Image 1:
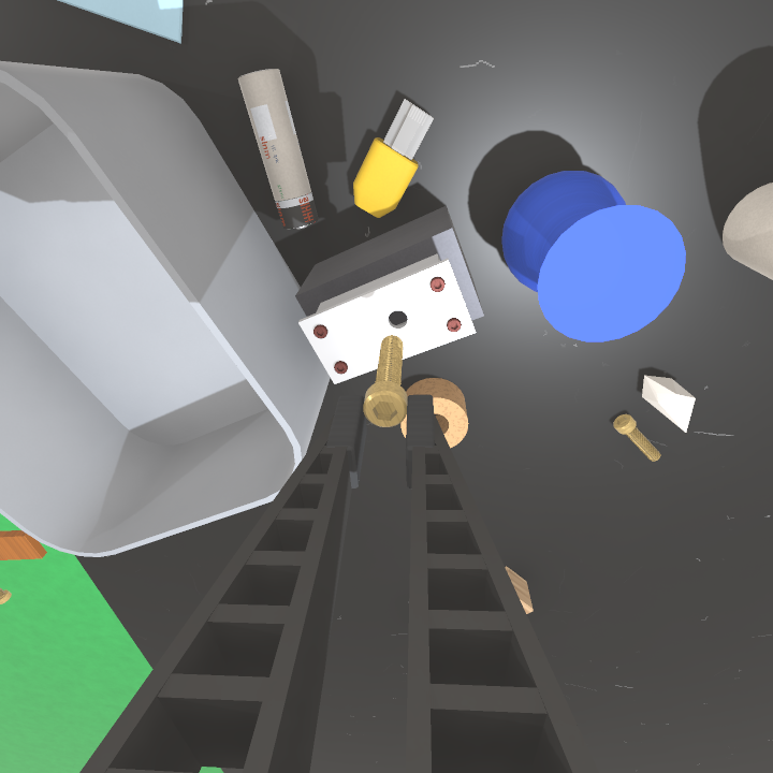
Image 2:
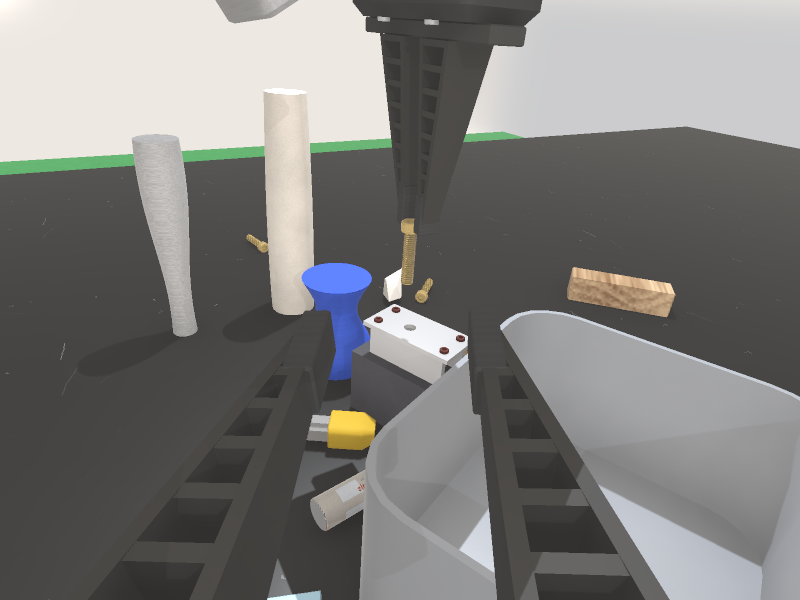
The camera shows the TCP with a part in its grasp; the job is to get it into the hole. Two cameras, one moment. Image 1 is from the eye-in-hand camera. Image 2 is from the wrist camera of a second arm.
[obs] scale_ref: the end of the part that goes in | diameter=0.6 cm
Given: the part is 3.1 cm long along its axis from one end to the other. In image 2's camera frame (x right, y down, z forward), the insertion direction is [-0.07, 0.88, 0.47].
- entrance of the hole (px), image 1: (397, 319)
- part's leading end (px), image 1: (392, 344)
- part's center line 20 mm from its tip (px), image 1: (387, 384)
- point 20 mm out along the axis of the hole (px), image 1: (395, 348)
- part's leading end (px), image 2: (406, 282)
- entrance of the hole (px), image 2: (410, 327)
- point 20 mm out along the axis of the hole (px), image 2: (413, 292)
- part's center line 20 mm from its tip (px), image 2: (409, 243)
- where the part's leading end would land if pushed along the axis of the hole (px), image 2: (402, 329)
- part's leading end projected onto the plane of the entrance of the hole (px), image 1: (396, 306)

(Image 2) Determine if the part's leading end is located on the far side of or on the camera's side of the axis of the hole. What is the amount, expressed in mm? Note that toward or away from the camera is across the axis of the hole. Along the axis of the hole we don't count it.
3 mm to the camera's side

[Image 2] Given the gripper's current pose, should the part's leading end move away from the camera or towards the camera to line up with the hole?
away

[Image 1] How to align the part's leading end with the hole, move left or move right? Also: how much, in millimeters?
1 mm right
